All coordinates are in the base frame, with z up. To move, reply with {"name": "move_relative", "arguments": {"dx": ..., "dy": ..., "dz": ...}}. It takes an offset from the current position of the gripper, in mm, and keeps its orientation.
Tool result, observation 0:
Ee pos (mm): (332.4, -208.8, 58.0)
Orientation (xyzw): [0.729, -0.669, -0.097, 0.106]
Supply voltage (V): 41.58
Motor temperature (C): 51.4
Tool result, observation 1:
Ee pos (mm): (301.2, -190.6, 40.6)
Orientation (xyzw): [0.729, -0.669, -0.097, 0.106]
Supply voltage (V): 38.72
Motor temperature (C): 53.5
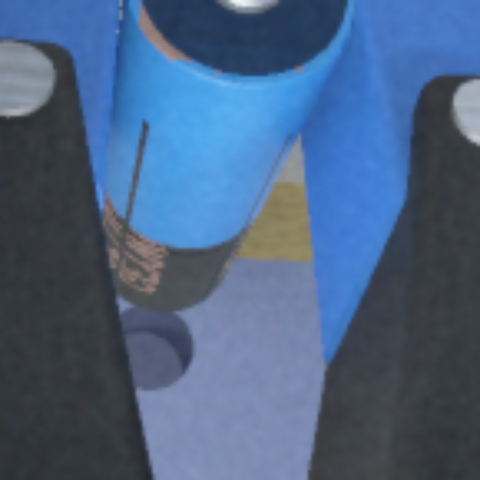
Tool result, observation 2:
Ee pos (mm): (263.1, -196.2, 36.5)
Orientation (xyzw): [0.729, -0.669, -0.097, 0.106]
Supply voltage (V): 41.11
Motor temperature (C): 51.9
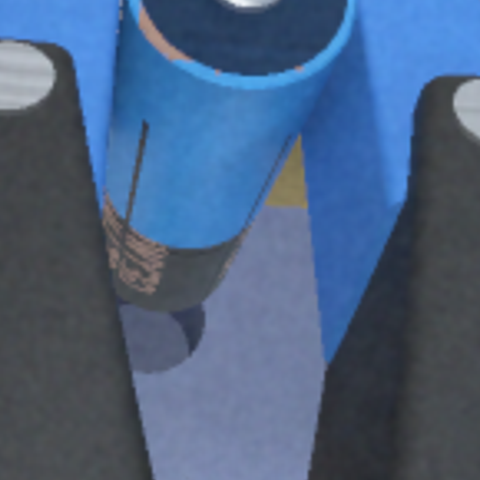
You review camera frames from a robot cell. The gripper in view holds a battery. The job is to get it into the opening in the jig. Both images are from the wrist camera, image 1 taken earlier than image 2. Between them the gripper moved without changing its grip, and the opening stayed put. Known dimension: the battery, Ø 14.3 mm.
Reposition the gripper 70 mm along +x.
{"name": "move_relative", "arguments": {"dx": 70.0, "dy": 0.0, "dz": 0.0}}
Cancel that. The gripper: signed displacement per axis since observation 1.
(-38.1, -5.6, -4.1)
